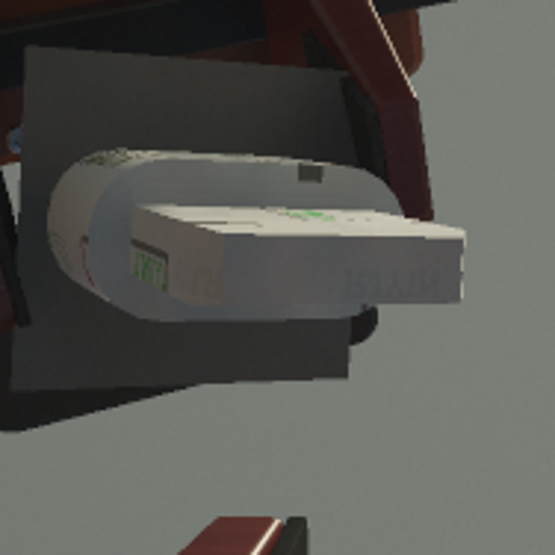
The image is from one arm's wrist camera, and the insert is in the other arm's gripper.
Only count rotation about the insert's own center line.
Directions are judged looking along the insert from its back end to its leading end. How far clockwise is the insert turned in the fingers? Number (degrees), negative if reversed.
-16
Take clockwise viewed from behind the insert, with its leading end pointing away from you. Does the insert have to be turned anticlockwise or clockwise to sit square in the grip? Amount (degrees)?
16 degrees clockwise
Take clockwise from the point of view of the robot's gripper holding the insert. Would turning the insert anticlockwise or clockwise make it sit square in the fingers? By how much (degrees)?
16 degrees clockwise
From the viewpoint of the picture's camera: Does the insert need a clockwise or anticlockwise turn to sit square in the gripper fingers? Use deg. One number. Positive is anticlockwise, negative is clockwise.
16
